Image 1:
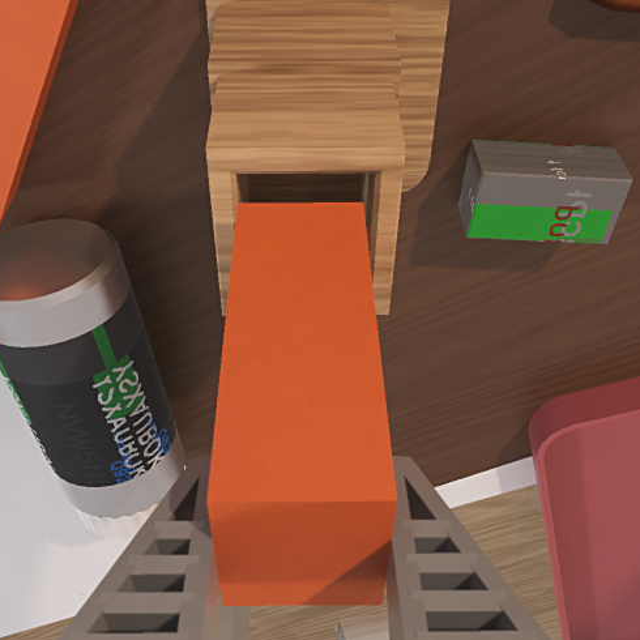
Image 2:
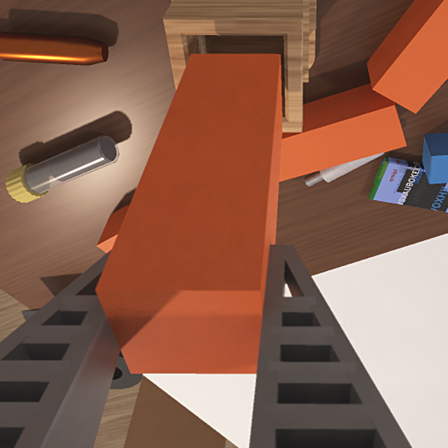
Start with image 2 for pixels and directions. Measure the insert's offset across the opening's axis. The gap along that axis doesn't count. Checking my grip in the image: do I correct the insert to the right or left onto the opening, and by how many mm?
Left, 1 mm
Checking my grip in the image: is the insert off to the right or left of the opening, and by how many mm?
Right, 1 mm
